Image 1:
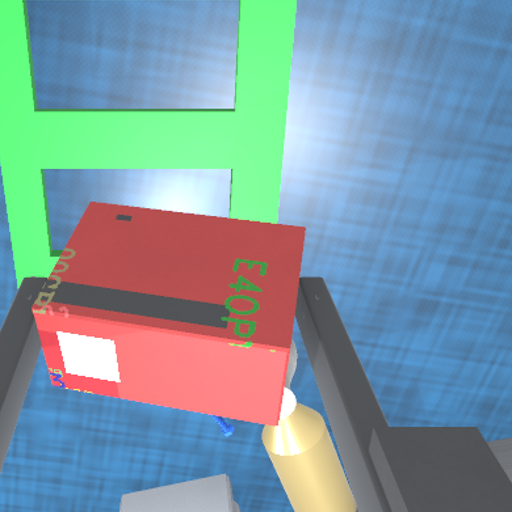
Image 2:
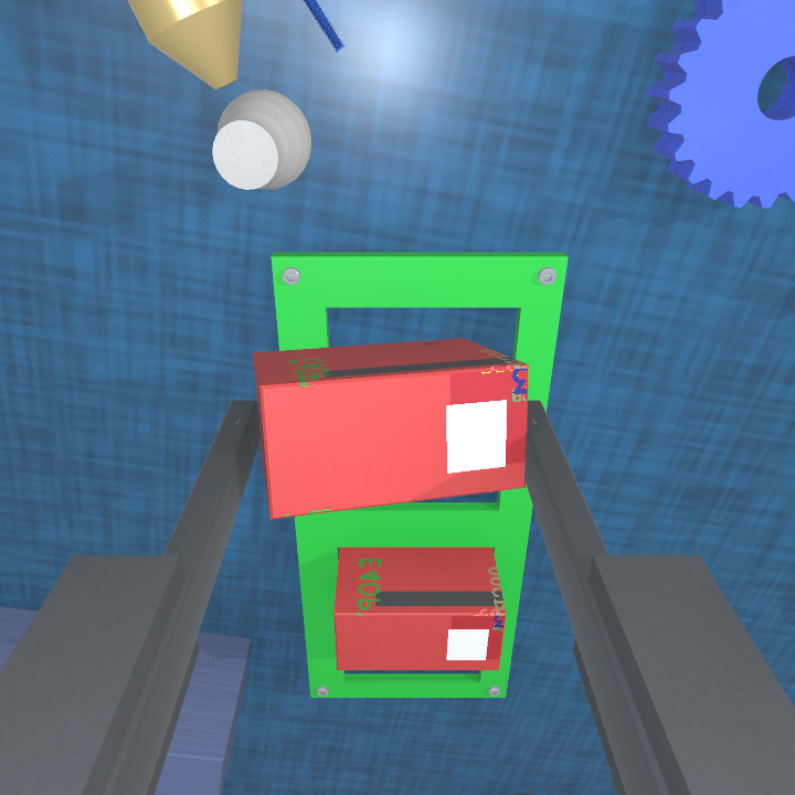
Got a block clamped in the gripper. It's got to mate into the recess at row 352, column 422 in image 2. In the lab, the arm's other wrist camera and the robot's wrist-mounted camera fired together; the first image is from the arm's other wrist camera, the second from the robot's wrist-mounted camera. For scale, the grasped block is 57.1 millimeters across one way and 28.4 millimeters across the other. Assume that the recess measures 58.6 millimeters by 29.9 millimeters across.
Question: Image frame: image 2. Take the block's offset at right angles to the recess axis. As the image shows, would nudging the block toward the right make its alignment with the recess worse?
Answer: No
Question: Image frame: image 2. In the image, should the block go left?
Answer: No
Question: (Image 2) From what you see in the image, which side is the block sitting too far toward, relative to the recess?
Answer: The left
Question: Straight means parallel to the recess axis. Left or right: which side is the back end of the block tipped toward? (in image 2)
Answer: Right
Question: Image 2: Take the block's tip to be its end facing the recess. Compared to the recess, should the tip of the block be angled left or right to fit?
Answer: Right.
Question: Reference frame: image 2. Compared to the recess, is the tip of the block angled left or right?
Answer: Left.
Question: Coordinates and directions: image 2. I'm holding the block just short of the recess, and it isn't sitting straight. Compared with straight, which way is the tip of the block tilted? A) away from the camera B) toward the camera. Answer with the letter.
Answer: A
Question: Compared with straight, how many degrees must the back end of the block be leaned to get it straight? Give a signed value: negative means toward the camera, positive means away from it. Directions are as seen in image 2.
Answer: +15°
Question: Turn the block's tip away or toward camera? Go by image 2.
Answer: toward
